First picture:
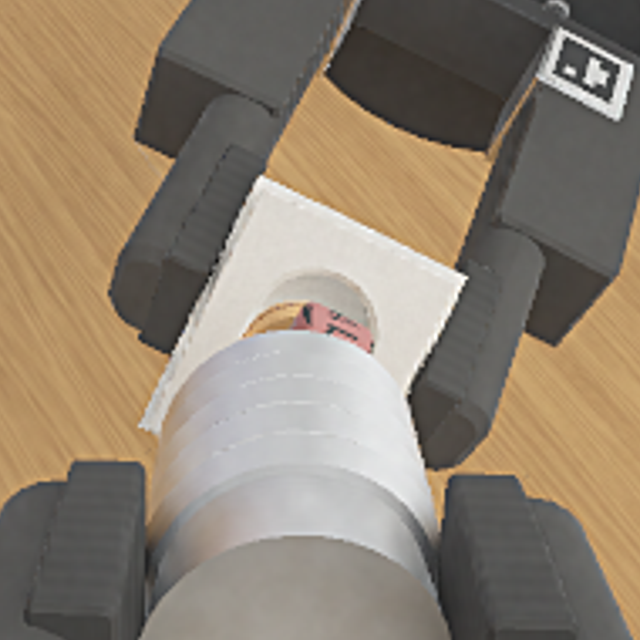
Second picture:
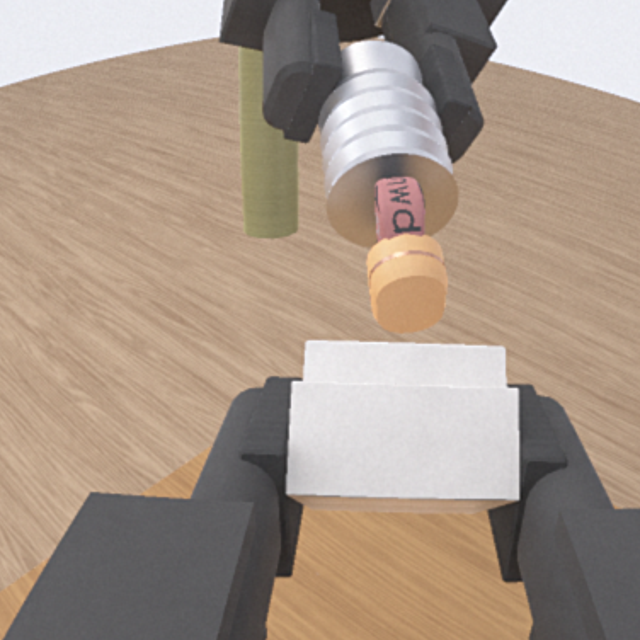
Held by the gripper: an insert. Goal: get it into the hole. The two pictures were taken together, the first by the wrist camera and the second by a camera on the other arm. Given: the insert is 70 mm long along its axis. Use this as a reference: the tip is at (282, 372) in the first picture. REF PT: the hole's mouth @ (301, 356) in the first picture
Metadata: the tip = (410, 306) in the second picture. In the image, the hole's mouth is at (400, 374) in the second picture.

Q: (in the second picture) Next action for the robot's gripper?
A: Swing the insert's tail end 9° right and 13° to the near side, pivoting on its tip. Shift the insert 1.8 mm left and 2.0 mm to the near side. Then guide it straight in.
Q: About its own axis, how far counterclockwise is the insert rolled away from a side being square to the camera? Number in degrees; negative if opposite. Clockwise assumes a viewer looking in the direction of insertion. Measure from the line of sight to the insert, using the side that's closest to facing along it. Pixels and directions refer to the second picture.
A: 6
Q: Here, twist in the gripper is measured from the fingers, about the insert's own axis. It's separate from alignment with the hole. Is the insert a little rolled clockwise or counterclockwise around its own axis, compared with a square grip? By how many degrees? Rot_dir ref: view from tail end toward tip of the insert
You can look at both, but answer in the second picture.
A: clockwise, 25°
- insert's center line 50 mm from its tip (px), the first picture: (289, 559)
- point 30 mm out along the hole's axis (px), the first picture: (302, 378)
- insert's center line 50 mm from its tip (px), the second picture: (380, 133)
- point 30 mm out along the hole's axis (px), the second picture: (402, 227)
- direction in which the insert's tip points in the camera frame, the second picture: [0.11, 0.89, -0.44]
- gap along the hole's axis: 14.0 mm
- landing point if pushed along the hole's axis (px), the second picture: (410, 377)
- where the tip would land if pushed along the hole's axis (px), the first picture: (284, 362)
